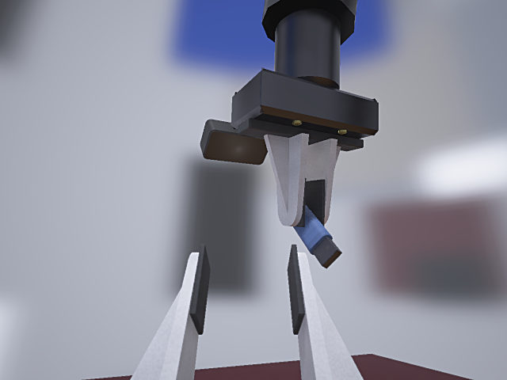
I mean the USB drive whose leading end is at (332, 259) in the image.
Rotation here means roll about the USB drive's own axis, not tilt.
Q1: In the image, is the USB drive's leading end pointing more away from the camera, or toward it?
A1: Toward

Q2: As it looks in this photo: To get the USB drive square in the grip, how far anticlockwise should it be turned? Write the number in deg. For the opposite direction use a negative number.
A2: 26

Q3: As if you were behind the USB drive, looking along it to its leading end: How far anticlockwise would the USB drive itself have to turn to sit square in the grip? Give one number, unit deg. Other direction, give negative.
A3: -26

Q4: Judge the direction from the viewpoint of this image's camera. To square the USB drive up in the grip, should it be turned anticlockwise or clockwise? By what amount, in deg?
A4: Anticlockwise, 26°

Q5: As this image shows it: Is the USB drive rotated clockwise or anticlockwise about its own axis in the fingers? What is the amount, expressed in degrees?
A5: Clockwise, 26°
